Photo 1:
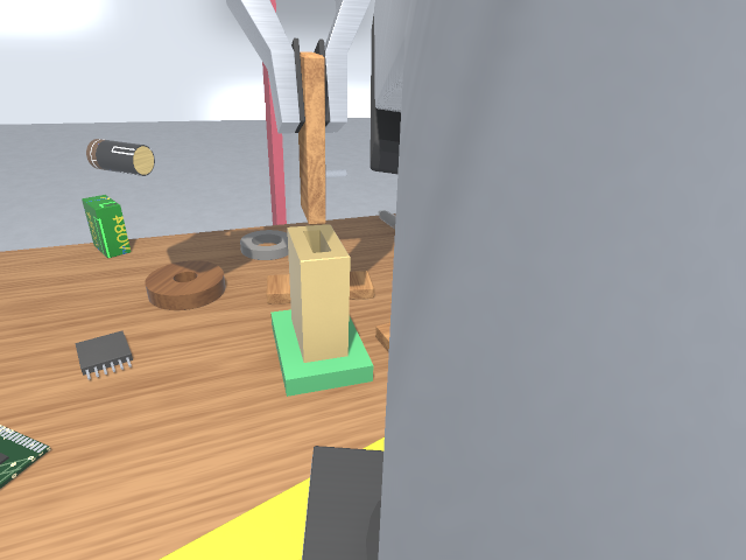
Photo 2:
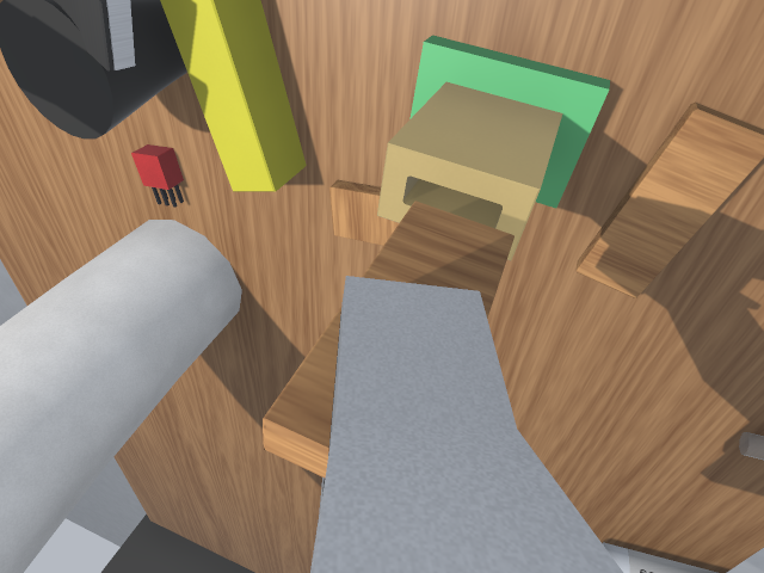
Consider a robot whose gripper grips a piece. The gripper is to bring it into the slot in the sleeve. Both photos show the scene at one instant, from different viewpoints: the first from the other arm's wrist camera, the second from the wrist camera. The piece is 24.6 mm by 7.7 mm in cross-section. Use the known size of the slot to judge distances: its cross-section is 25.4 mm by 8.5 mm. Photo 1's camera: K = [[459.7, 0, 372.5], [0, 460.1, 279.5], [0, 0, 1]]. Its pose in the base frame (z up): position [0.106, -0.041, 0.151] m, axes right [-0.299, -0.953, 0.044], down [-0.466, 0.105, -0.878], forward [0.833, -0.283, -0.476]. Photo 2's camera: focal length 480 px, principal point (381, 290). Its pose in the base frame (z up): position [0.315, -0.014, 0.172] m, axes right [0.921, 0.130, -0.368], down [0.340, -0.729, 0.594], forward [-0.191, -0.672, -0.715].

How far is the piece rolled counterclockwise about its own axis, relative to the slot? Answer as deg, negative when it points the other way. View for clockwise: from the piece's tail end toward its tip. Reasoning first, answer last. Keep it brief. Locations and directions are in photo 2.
Across its tip, its midline runs from (414, 213) to (507, 245)
Matched to the slot, that would run from (414, 214) to (507, 245)
So it's rolled about 1° clockwise
So: -1
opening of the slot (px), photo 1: (316, 240)
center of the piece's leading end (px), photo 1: (312, 215)
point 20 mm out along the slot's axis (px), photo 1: (316, 199)
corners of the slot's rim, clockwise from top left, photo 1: (302, 231), (320, 229), (331, 251), (312, 253)
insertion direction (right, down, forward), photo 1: [-0.04, 0.88, 0.48]
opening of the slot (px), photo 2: (450, 204)
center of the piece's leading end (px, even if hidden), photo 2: (460, 229)
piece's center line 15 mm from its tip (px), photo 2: (442, 263)
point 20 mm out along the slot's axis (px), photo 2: (427, 245)
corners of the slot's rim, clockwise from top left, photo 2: (407, 175), (503, 205), (493, 233), (402, 203)
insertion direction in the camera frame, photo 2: [0.37, -0.59, 0.72]
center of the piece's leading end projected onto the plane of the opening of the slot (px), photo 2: (470, 208)
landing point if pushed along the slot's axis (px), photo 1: (313, 236)
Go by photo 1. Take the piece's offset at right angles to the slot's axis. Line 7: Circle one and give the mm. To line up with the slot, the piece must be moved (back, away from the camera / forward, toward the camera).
Forward, toward the camera, 5.0 mm
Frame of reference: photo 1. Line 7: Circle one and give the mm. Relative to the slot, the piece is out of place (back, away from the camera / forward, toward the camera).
Back, away from the camera, 5.0 mm
